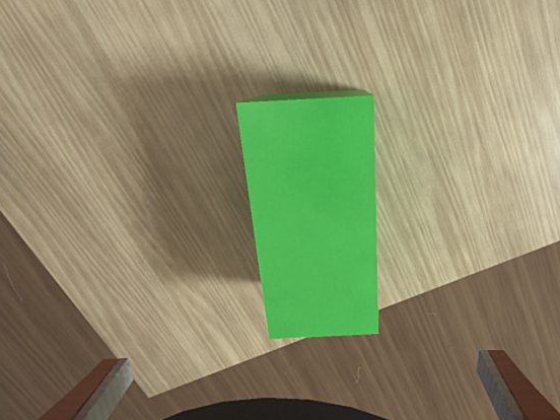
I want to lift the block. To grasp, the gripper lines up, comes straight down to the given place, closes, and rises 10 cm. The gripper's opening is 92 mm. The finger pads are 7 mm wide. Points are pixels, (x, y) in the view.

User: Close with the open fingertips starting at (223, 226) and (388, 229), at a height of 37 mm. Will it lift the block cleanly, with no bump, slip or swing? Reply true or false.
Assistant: true
